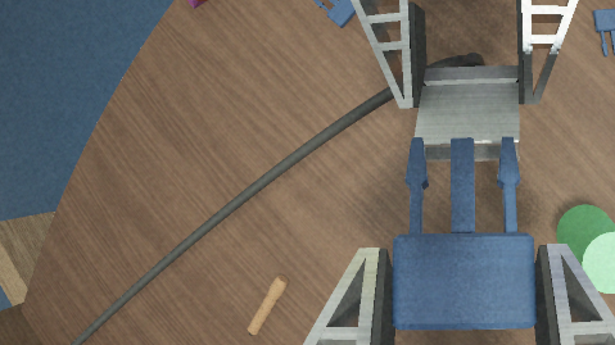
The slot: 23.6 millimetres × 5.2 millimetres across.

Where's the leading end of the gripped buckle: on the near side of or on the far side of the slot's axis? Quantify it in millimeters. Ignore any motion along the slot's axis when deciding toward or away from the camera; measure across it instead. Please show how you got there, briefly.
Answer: Tip at [462, 141], slot at [467, 152]
Gap along the axis ≈ 12.3 mm
Pushed straight in, it lands at [465, 99]
Its miss has a component of 52.6 px to the near side
Scale that way ≈ 2.75 px/mm
Offset = 52.6 / 2.75 = 19.1 mm
=> near side, 19.1 mm
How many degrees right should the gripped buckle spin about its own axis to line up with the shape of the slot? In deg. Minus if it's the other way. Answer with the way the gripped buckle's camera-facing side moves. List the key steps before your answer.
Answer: Across its tip, its midline runs from [412, 142] to [512, 141]
Matched to the slot, that would run from [413, 144] to [512, 138]
So it's rolled about 6° right
=> -6
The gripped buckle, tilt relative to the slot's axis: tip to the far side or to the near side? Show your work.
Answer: If it were straight, the gripped buckle would be seen about 50° from end-on
It's seen about 66° from end-on
Its back end leans 66 - 50 = 16° to the far side, so its tip points to the near side
=> near side
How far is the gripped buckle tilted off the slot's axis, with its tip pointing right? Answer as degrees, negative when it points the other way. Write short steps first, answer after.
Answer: Tip at [462, 141]
30 mm back along its center line: [463, 286]
If it were straight, that would be at [452, 274]
The difference has a component of 12.4 px right
At about 5.47 px/mm, that's 12.4 / 5.47 = 2.3 mm
Its back end leans asin(2.3 / 30) = 4° that way, so its tip points left
=> -4
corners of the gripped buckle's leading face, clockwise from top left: [411, 137], [513, 136], [511, 145], [413, 146]
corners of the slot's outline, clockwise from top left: [420, 147], [513, 145], [513, 158], [423, 159]
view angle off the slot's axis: 52°
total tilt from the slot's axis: 16°
